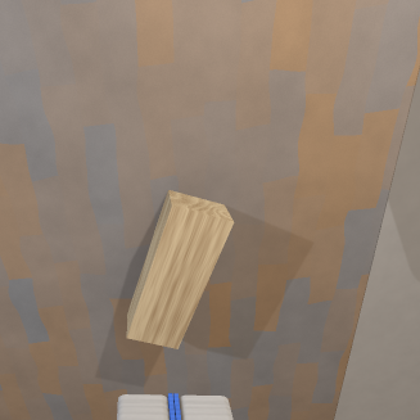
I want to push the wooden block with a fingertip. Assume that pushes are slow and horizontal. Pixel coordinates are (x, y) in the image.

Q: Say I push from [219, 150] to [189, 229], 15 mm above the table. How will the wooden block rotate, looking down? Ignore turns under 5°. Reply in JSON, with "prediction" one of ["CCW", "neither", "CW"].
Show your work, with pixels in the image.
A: In the image, it goes mostly down.
The center of mass is at [173, 274].
The push's line passes through the center of mass.
Pushing down, through the center of mass, slides it with almost no turn.
Answer: {"prediction": "neither"}
